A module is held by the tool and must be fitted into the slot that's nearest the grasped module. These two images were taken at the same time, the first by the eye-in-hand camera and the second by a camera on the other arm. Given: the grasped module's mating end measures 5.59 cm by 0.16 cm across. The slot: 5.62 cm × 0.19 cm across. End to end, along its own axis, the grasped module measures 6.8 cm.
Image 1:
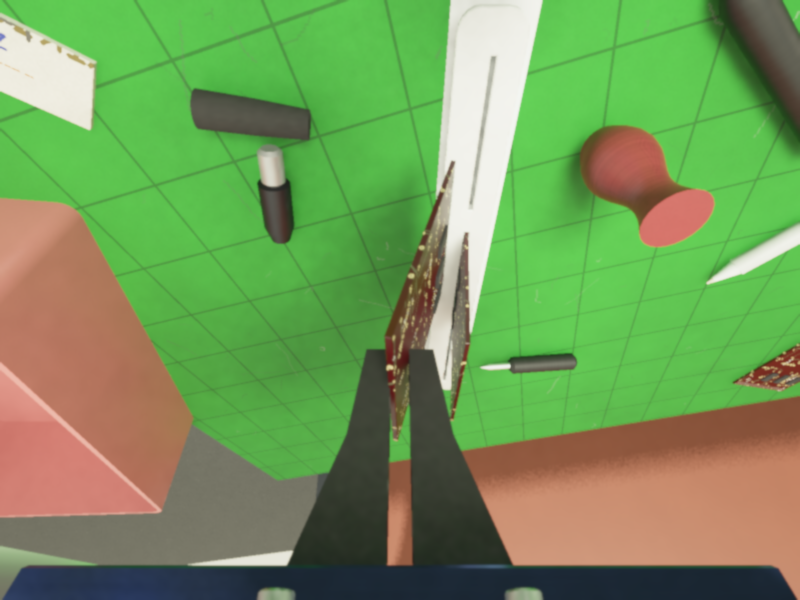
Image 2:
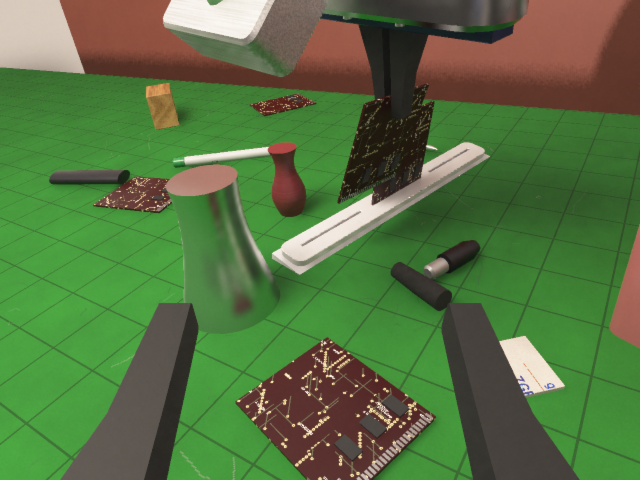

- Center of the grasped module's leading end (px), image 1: (446, 231)
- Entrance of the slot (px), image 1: (480, 144)
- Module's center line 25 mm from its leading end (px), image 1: (431, 279)
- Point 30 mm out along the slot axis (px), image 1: (483, 185)
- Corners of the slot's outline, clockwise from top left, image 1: (490, 57), (496, 58), (472, 209), (468, 209)
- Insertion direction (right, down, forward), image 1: [0.12, -0.72, 0.69]
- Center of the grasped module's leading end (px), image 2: (367, 189)
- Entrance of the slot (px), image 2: (332, 227)
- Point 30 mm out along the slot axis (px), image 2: (334, 190)
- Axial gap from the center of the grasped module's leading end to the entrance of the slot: 26.6 mm
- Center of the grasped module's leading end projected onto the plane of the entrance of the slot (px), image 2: (364, 221)
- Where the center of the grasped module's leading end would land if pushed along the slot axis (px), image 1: (448, 193)

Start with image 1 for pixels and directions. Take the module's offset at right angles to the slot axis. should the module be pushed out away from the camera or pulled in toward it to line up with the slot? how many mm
pulled in toward the camera, 19.6 mm

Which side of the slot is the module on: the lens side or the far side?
the far side

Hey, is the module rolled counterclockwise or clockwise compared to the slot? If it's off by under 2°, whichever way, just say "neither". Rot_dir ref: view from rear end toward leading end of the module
neither

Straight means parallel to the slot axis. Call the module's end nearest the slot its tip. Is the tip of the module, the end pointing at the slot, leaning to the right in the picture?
Yes

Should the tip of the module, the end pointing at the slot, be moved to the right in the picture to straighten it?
No

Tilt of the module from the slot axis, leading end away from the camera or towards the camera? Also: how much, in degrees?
3° towards

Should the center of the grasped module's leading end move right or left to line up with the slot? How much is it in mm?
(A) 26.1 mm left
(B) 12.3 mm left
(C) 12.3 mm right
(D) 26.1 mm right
C

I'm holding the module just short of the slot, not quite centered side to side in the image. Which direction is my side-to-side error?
Leftward.

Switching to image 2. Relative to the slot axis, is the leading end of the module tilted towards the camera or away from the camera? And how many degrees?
3° away

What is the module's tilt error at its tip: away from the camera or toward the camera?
The tip is off by 3° away from the camera.

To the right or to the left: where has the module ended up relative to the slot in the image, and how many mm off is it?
To the right, 21.2 mm

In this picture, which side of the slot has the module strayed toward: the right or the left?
It has strayed toward the right.
